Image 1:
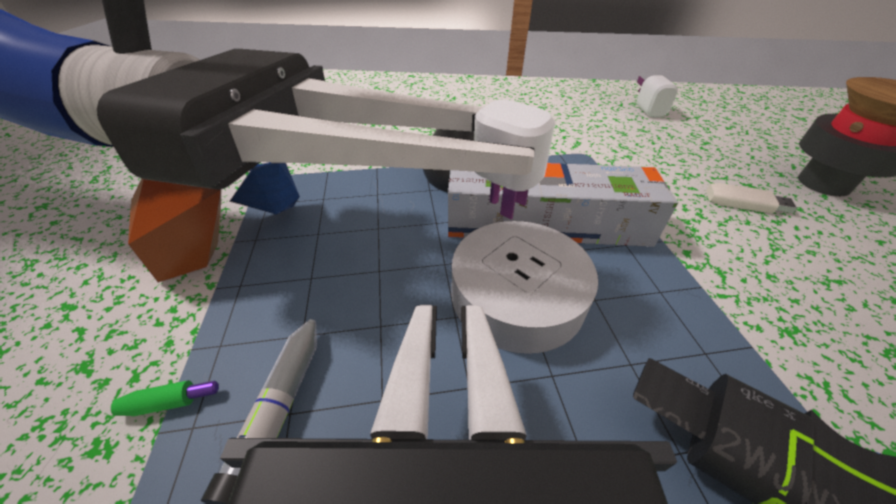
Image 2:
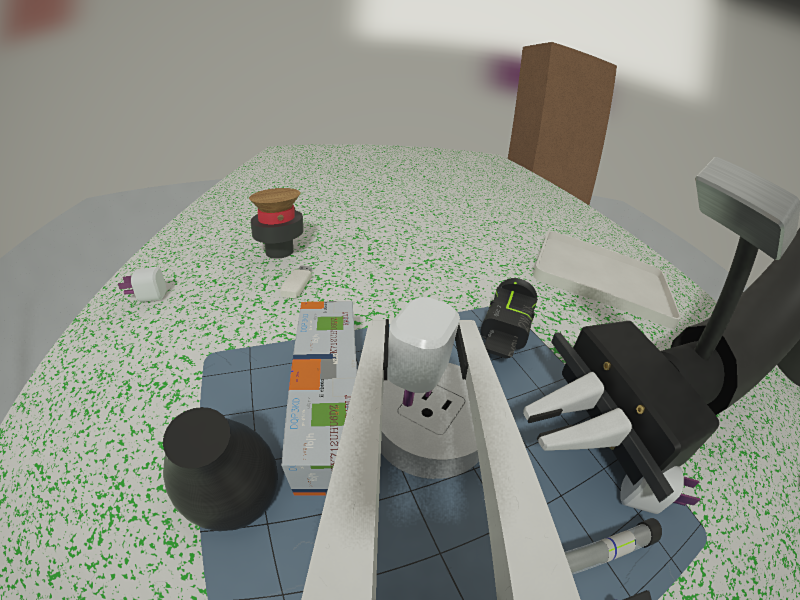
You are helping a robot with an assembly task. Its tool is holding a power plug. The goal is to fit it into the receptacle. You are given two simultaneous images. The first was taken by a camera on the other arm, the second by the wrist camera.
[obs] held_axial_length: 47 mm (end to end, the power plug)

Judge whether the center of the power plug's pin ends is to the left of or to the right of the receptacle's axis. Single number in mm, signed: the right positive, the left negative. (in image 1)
-13
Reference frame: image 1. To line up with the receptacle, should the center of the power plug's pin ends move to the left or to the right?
right
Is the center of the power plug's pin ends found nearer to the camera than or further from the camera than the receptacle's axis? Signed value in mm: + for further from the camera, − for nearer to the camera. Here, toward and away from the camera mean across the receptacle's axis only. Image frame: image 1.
13
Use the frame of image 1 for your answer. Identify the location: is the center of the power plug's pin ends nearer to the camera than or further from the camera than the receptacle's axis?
further
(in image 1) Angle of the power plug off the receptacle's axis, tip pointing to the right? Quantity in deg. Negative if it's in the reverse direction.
1
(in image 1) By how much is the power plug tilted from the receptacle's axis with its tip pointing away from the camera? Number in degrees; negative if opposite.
1
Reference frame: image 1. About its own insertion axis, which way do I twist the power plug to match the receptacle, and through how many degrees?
Clockwise, through 7 degrees.
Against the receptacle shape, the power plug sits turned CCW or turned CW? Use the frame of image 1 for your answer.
CCW
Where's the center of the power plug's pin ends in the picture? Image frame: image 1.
(504, 206)
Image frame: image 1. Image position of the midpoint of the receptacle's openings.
(521, 262)
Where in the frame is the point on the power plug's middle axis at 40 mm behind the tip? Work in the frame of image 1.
(513, 129)
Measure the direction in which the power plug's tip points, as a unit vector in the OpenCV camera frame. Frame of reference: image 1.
[0.01, 0.70, 0.71]
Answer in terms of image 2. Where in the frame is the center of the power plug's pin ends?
(412, 395)
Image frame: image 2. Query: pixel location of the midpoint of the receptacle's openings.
(432, 405)
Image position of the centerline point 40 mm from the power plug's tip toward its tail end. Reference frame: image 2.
(424, 330)
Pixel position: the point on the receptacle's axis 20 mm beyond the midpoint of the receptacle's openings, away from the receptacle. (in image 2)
(437, 381)
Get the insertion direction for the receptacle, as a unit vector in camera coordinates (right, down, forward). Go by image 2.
[-0.07, 0.83, 0.55]
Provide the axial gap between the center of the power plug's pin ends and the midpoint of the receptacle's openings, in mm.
23 mm
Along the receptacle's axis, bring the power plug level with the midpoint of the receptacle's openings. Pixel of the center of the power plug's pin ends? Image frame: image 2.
(408, 423)
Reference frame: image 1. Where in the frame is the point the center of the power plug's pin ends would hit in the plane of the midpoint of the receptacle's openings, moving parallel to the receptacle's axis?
(499, 241)
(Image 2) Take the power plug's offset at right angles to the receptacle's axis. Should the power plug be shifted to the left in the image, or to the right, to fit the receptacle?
It should be shifted to the right.
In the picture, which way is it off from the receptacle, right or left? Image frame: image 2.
left
